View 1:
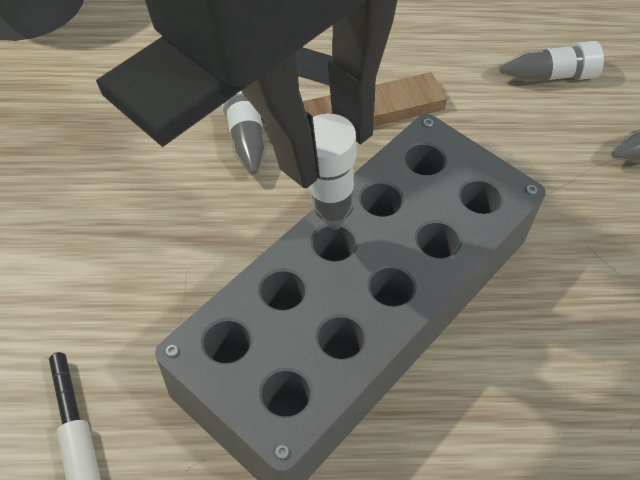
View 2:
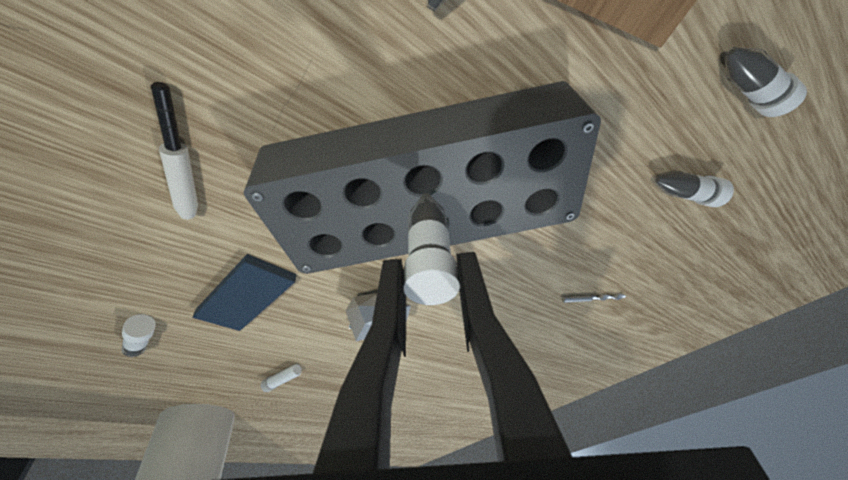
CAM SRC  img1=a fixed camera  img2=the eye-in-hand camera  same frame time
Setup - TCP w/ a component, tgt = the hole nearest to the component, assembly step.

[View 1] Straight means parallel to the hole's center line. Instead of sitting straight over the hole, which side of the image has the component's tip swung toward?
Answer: Right
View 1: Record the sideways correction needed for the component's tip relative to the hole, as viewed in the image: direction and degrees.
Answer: Left, 6°
